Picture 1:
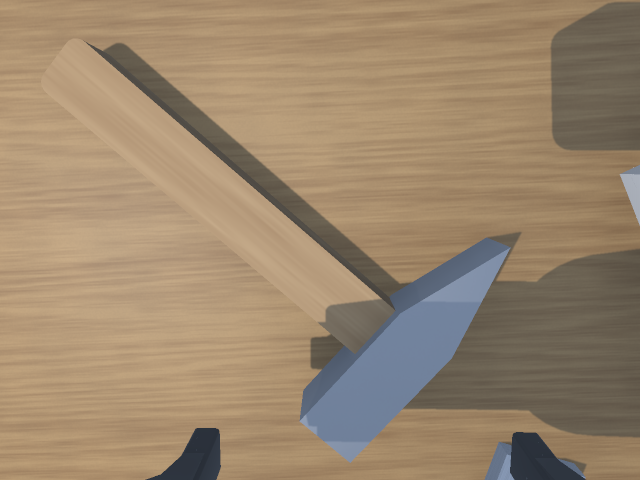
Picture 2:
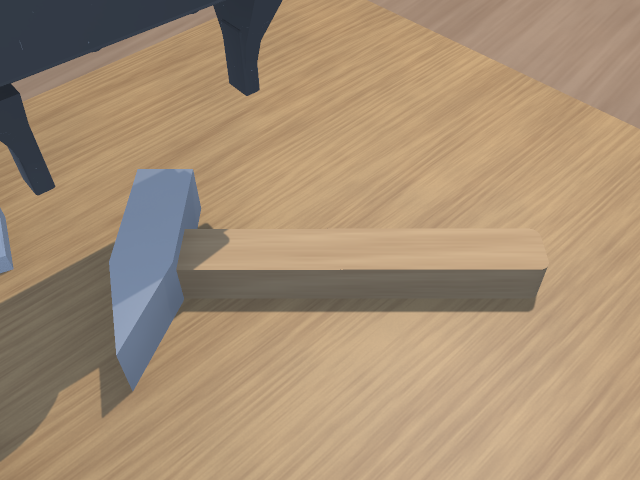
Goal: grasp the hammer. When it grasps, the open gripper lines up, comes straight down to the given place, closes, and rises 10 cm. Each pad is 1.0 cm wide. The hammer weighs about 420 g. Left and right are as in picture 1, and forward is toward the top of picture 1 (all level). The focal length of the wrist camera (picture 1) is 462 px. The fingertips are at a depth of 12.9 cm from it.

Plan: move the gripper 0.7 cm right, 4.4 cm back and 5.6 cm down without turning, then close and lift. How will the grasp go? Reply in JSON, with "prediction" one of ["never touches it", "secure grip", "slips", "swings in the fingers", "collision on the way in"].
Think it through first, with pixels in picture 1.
Open fingertips: (271, 468) and (467, 471)
Their height above the table: 1.0 cm
Way in: clear.
Between the pads: nothing. They close 0.9 cm to the side of it.
Answer: {"prediction": "never touches it"}

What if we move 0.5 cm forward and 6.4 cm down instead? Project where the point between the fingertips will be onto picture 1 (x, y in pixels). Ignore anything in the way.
(353, 347)

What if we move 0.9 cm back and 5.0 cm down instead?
(354, 395)

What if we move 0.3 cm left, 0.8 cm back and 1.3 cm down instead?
(351, 447)
